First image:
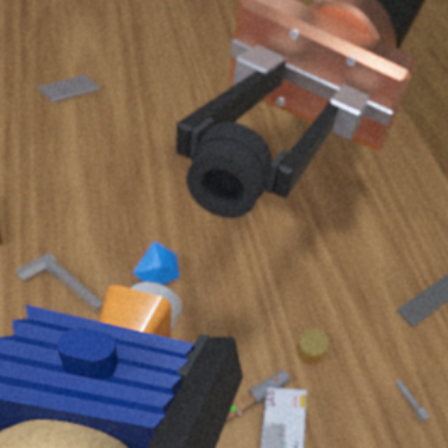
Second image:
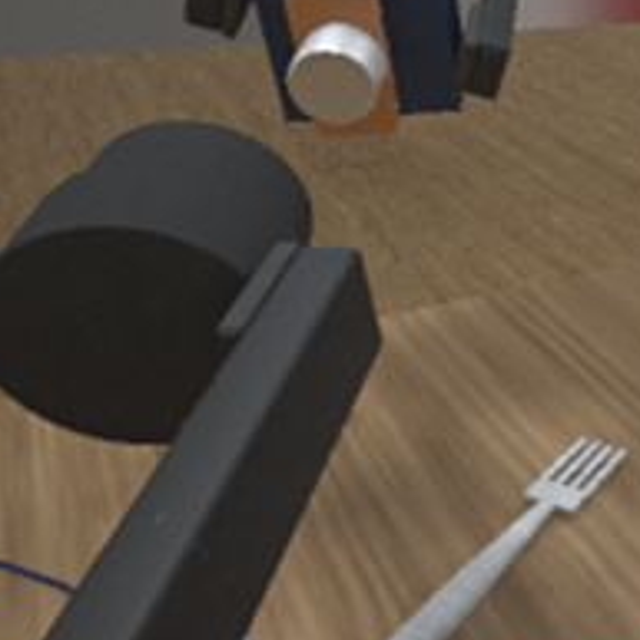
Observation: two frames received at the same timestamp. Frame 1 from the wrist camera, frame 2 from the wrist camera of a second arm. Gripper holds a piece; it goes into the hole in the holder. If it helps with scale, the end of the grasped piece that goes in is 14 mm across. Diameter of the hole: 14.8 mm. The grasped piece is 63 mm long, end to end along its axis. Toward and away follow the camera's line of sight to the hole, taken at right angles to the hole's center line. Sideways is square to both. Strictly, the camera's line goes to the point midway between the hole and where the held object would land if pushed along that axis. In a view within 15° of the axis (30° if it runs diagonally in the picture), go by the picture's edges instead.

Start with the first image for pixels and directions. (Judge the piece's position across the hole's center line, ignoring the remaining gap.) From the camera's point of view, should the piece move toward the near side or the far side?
Toward the near side.
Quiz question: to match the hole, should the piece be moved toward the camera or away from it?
Toward it
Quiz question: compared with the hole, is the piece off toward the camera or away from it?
Away from it
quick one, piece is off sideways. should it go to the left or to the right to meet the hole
to the right
